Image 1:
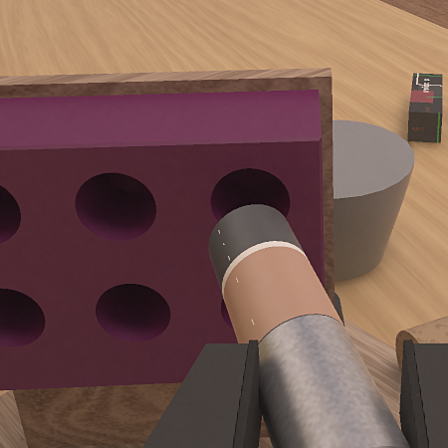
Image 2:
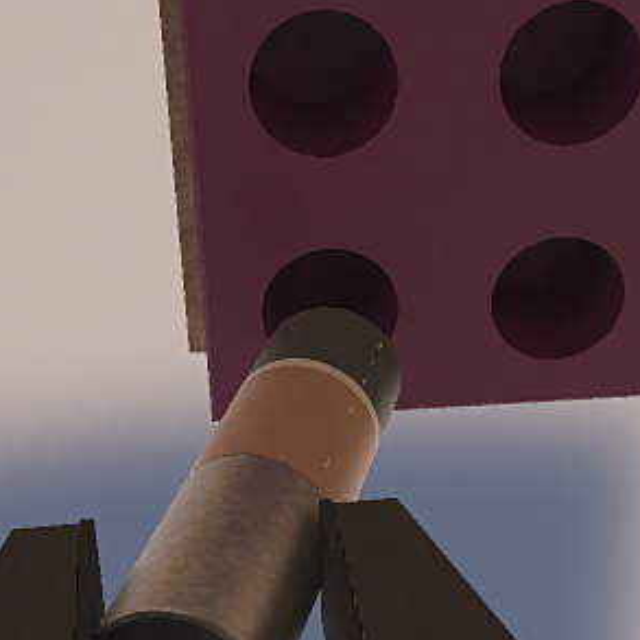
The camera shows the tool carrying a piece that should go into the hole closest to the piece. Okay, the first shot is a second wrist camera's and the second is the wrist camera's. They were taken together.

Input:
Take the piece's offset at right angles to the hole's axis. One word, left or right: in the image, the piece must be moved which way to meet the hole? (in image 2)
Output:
right
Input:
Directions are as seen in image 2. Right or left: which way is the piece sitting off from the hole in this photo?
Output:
left
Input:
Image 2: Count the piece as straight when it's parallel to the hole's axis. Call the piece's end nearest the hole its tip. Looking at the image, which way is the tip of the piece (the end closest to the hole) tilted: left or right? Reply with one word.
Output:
right
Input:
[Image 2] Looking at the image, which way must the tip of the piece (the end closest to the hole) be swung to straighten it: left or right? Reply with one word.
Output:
left
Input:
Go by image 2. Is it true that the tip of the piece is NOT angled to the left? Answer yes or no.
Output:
yes
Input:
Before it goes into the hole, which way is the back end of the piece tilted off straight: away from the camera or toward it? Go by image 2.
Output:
The back end is tilted 2.7° toward the camera.
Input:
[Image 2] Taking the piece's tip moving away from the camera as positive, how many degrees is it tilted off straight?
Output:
2.7°
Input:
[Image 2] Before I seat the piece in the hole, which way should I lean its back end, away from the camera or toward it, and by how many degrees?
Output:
Away from the camera, by 2.7 degrees.
